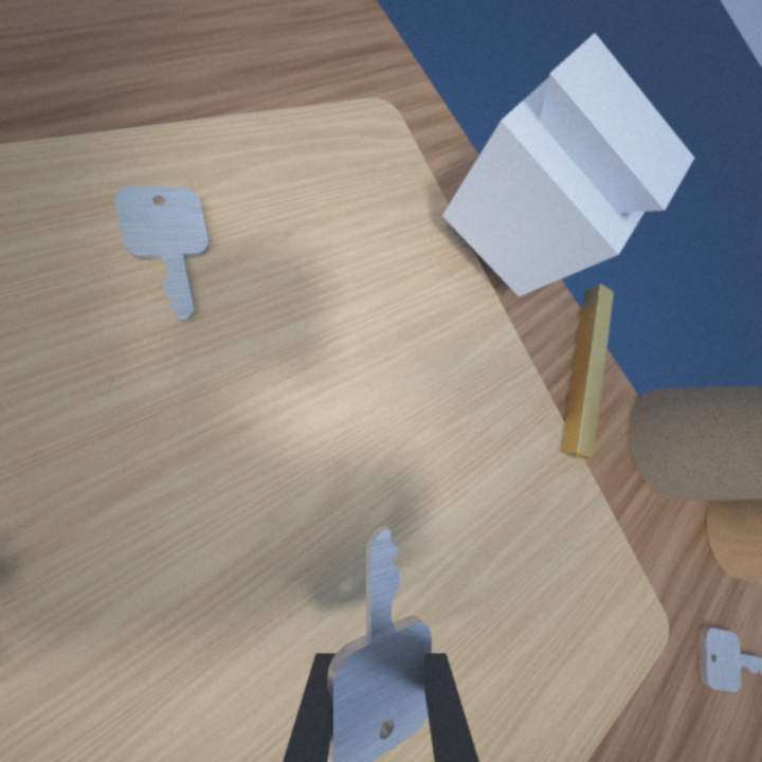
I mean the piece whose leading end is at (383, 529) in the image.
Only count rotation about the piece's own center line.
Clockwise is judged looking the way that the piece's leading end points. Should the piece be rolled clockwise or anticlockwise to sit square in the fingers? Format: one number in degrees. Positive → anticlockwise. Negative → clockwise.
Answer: 31.7

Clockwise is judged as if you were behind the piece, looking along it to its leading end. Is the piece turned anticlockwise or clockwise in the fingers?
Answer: clockwise
